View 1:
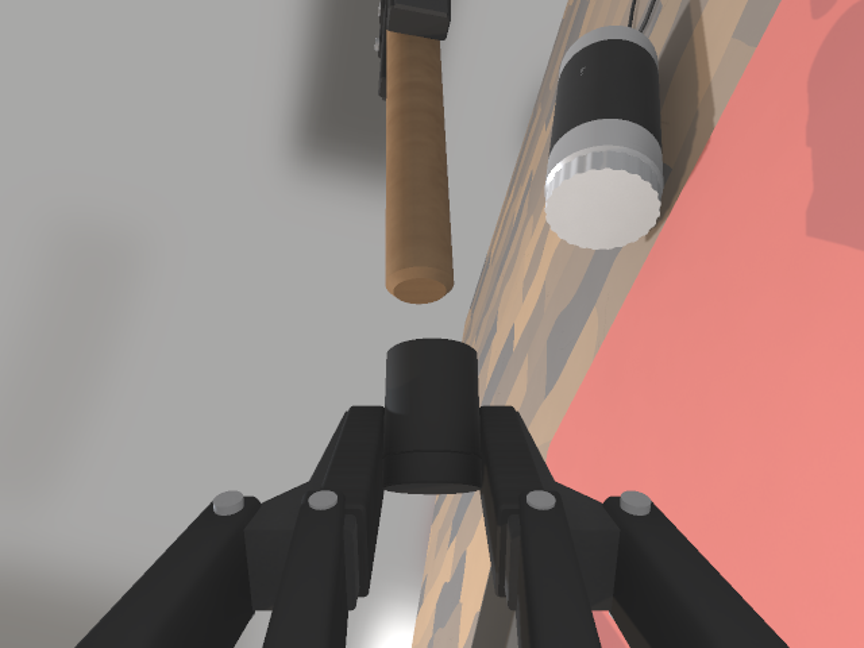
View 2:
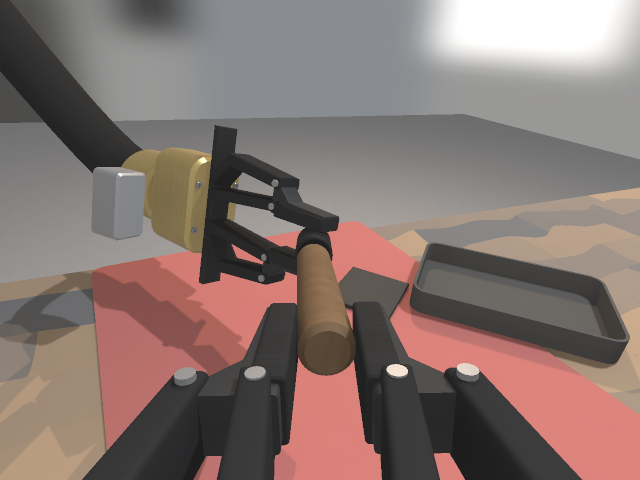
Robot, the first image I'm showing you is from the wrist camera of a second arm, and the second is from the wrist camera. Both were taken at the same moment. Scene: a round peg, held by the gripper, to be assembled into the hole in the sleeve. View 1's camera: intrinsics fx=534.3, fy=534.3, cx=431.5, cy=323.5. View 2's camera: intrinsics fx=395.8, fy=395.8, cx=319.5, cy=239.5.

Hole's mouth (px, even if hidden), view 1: (431, 354)
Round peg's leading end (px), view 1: (419, 291)
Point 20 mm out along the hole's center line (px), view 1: (431, 280)
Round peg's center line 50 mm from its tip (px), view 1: (415, 140)
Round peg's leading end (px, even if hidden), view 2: (313, 258)
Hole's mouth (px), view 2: (313, 255)
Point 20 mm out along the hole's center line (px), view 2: (313, 266)
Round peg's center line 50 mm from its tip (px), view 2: (318, 292)
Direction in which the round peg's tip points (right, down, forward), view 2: [-0.06, -0.22, 0.97]
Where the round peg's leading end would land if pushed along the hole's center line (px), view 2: (313, 250)
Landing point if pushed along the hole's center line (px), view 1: (419, 353)

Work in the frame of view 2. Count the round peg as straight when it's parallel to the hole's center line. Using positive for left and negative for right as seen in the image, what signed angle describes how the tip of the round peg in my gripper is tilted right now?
2.3°

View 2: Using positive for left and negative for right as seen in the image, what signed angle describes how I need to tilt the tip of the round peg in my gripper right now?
-2.3°

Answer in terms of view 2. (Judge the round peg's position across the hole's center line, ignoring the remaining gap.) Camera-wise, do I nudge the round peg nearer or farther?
farther

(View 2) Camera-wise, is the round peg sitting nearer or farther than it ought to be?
nearer

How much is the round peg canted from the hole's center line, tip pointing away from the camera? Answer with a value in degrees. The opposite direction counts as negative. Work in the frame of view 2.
1.5
